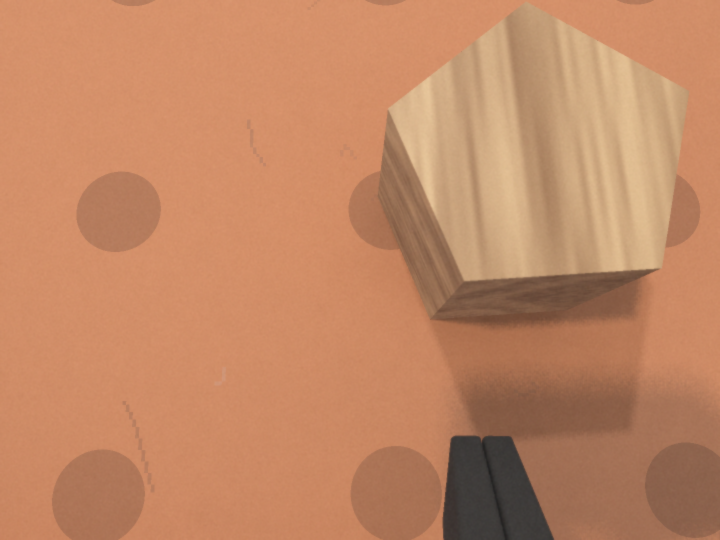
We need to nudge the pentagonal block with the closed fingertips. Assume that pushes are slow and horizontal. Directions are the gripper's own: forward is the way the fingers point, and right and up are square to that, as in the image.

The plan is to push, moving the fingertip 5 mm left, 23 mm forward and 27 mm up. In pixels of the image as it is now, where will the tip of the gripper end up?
(444, 276)

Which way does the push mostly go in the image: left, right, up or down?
up

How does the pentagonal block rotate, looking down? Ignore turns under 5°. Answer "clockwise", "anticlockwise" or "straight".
clockwise
